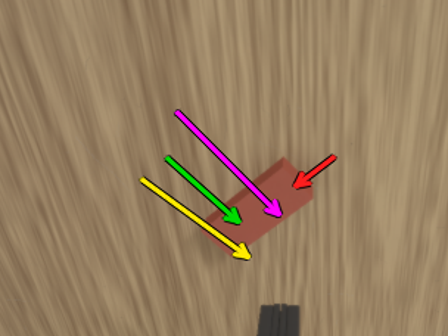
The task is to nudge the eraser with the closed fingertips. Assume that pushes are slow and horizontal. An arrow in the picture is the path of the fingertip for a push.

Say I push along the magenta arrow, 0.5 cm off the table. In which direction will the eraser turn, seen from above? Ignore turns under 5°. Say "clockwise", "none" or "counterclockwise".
clockwise
